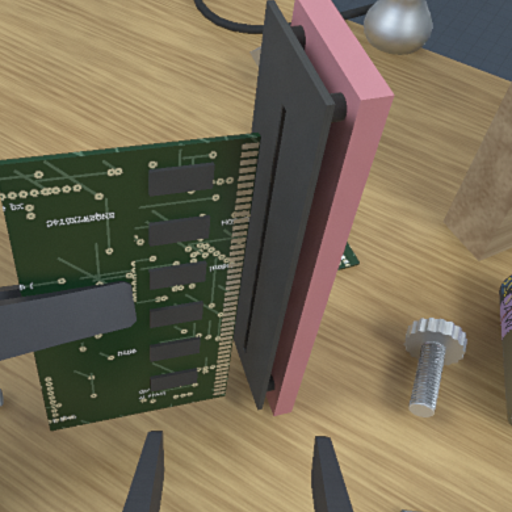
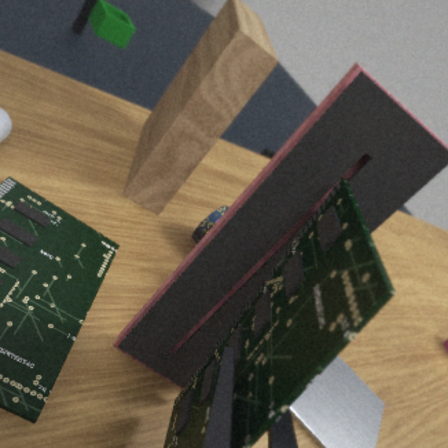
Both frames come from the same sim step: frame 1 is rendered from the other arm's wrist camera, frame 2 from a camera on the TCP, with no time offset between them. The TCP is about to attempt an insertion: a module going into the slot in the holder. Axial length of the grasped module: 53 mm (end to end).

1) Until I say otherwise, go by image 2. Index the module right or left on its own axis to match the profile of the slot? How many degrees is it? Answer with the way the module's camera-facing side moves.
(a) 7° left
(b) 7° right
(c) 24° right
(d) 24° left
b

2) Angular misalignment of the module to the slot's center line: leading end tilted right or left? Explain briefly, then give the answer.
Leading end at [248, 305]
30 mm back along its center line: [243, 376]
If it were straight, that would be at [238, 380]
The difference has a component of 4.2 px right
At about 4.17 px/mm, that's 4.2 / 4.17 = 1.0 mm
Its tail end leans asin(1.0 / 30) = 2° that way, so its leading end points left
So: left

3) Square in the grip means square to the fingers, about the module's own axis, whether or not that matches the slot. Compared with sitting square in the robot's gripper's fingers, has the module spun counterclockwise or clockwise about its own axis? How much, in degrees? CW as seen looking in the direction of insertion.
clockwise, 30°

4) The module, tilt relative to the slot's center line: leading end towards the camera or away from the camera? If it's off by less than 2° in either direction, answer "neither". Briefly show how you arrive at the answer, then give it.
Leading end at [248, 305]
30 mm back along its center line: [243, 376]
If it were straight, that would be at [238, 380]
The difference has a component of 4.4 px towards the camera
At about 3.02 px/mm, that's 4.4 / 3.02 = 1.5 mm
Its tail end leans asin(1.5 / 30) = 3° that way, so its leading end points away from the camera
So: away

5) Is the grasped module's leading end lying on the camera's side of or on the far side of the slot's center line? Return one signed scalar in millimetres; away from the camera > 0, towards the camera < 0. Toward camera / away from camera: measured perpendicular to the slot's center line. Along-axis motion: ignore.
7.9

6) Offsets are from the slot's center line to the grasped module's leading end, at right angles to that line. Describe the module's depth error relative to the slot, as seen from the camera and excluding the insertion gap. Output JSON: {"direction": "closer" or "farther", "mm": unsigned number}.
{"direction": "farther", "mm": 7.9}
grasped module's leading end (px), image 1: [239, 290]
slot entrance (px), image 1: [259, 257]
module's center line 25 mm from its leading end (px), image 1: [143, 305]
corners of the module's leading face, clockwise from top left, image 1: [257, 141], [260, 146], [226, 391], [224, 387]
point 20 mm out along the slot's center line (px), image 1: [183, 271]
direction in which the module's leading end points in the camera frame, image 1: [0.96, -0.16, 0.23]
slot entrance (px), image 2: [253, 271]
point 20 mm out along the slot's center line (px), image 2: [247, 313]
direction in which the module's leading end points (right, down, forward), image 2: [0.08, -0.46, 0.88]
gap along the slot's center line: 6.2 mm
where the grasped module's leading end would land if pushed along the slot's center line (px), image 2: [250, 293]
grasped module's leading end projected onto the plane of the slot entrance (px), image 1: [262, 285]
